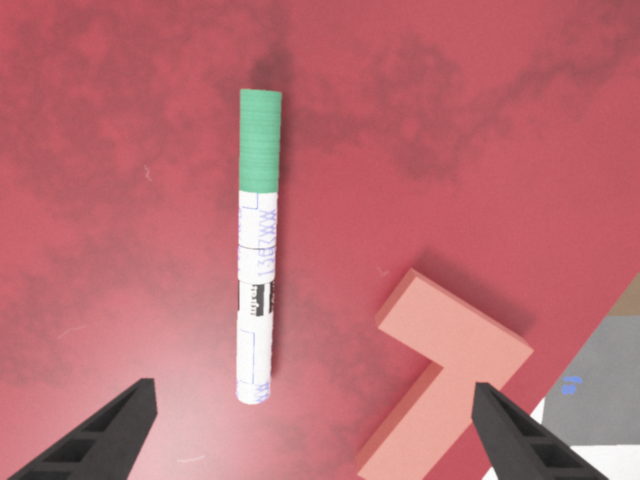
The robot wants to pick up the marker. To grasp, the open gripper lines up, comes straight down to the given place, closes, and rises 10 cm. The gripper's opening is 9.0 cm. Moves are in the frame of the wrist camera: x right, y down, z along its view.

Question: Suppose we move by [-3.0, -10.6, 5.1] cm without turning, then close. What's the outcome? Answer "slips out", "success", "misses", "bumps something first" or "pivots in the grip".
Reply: success
